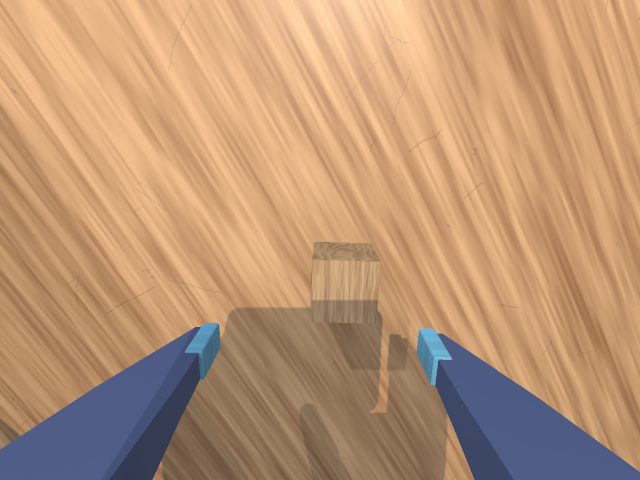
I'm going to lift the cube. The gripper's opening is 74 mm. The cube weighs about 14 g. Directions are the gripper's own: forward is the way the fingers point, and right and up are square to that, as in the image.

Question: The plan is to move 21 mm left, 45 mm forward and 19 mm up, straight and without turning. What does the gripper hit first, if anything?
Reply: The cube
